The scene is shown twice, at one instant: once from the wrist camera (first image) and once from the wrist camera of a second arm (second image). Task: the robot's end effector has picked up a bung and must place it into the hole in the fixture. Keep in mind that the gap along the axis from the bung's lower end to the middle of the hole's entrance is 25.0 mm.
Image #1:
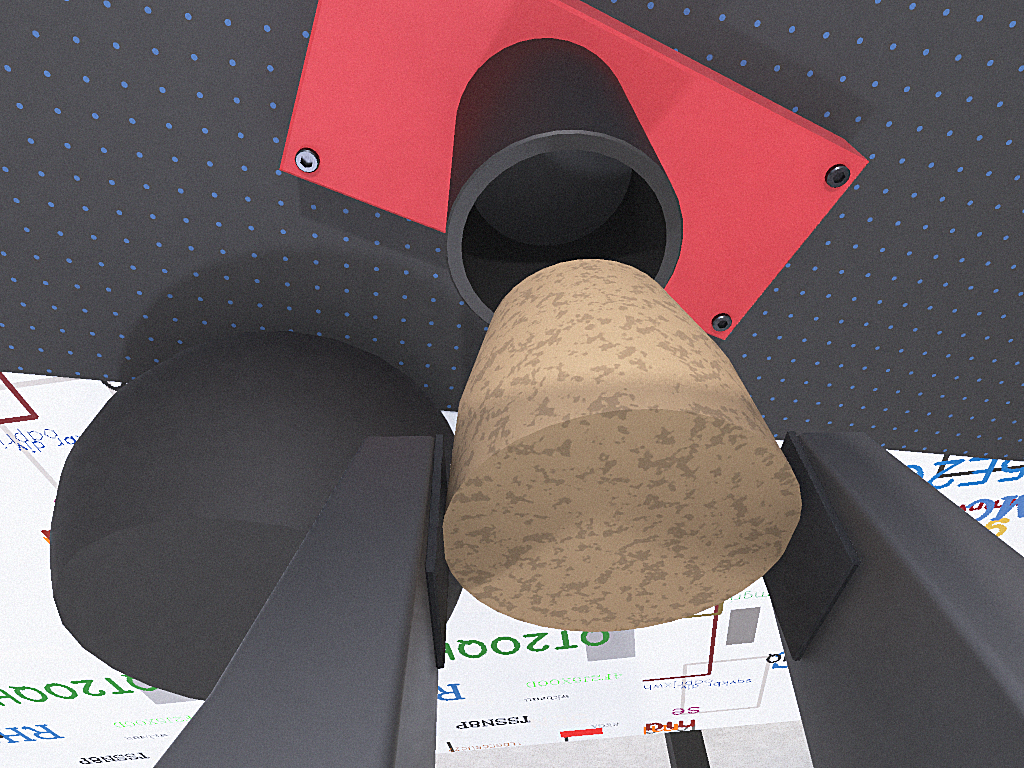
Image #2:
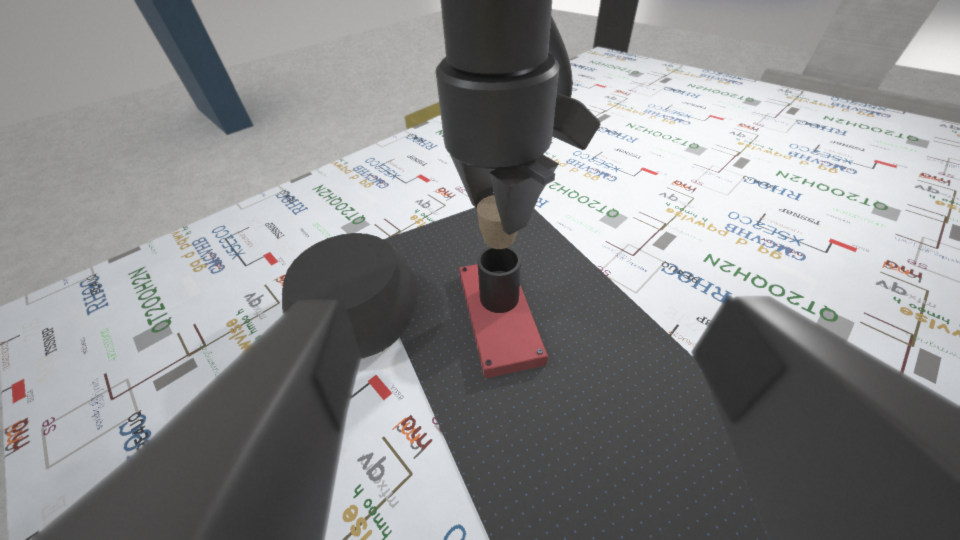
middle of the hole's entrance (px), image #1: (563, 250)
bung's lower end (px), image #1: (582, 342)
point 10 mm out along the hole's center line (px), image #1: (570, 283)
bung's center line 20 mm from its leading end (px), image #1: (602, 450)
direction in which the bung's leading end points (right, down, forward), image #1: [-0.03, -0.65, 0.76]
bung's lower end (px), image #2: (499, 238)
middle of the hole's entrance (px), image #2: (499, 259)
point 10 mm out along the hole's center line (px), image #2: (499, 251)
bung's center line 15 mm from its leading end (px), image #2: (499, 224)
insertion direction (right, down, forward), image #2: [0.04, 0.69, 0.72]
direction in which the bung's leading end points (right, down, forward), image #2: [0.04, 0.69, 0.72]
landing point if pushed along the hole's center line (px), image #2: (499, 259)
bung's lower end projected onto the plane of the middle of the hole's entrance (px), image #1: (564, 250)
